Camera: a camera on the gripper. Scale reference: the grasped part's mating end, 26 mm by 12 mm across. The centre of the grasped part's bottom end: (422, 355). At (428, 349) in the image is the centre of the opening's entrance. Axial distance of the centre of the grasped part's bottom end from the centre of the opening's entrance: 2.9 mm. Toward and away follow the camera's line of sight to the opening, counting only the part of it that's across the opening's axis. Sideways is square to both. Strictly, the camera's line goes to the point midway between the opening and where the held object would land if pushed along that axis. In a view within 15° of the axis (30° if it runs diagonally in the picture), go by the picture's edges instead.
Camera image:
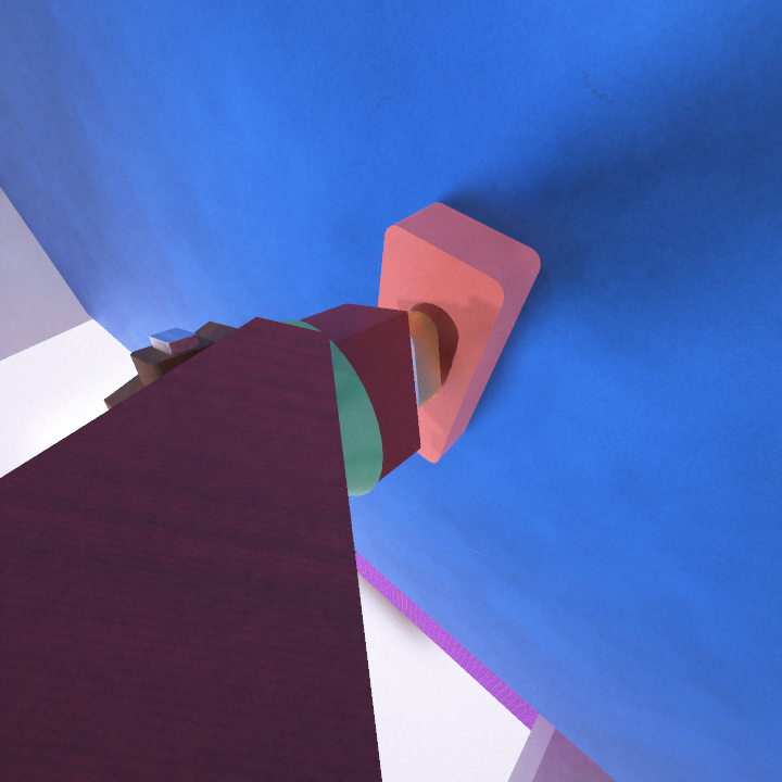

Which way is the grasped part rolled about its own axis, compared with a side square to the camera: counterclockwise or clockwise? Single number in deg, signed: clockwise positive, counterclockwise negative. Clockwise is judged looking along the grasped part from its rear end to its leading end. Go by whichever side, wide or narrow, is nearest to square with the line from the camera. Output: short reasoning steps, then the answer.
Across its leading end, its midline runs from (419, 312) to (426, 394)
Square to the camera, that would run from (401, 316) to (444, 393)
So it's rolled about 32° clockwise
So: +32
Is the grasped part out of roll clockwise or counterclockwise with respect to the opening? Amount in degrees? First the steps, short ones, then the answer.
Across its leading end, its midline runs from (419, 312) to (426, 394)
Matched to the opening, that would run from (435, 319) to (411, 386)
So it's rolled about 26° counterclockwise
So: counterclockwise, 26 deg
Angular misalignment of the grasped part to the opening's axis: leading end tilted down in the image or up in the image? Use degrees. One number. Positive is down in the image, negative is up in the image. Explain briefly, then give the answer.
Leading end at (422, 355)
20 mm back along its center line: (372, 383)
If it were straight, that would be at (374, 396)
The difference has a component of 11.1 px up in the image
At about 4.04 px/mm, that's 11.1 / 4.04 = 2.7 mm
Its rear end leans asin(2.7 / 20) = 8° that way, so its leading end points down in the image
So: +8
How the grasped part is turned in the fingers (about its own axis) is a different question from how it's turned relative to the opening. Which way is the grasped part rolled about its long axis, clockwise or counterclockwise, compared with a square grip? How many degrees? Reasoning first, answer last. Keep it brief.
Across its leading end, its midline runs from (419, 312) to (426, 394)
Square in the fingers, that would run from (435, 319) to (411, 386)
So it's rolled about 26° counterclockwise
So: counterclockwise, 26 deg
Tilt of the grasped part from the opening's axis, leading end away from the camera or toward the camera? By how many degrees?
away, 8 deg
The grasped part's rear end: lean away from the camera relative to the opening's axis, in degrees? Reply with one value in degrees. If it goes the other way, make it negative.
-8
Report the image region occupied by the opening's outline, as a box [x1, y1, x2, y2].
[403, 304, 456, 387]
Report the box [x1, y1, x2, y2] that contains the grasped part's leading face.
[404, 312, 440, 395]
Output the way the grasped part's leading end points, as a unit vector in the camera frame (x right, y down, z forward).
[0.67, -0.40, 0.63]
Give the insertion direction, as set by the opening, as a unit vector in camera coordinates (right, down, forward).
[0.65, -0.56, 0.52]
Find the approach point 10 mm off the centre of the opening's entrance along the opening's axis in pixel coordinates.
(405, 368)
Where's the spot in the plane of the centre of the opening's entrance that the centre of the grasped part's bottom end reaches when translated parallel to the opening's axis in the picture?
(429, 350)
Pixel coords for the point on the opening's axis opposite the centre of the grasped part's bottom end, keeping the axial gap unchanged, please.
(421, 354)
